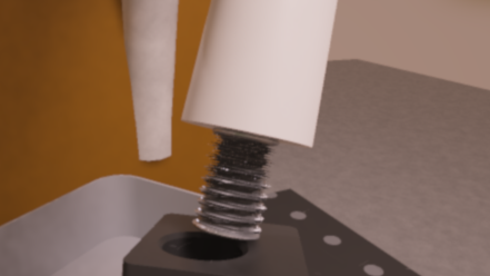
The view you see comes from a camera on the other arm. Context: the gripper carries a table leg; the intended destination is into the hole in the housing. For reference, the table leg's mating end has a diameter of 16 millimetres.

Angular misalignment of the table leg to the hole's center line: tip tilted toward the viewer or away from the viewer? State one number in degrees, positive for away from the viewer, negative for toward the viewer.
-5.6
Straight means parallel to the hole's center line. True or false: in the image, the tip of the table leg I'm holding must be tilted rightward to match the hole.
True
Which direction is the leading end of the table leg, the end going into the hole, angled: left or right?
left
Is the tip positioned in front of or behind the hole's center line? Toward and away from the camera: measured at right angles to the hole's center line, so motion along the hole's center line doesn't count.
Behind
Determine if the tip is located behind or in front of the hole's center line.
Behind
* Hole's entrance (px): (203,244)
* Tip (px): (225,231)
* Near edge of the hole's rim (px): (200,258)
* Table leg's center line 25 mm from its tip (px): (248,122)
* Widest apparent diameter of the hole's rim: 81 px
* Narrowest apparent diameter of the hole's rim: 25 px
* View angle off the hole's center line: 72.2 degrees
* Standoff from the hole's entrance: 1 mm
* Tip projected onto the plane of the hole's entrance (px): (225,236)
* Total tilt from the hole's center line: 8.7 degrees
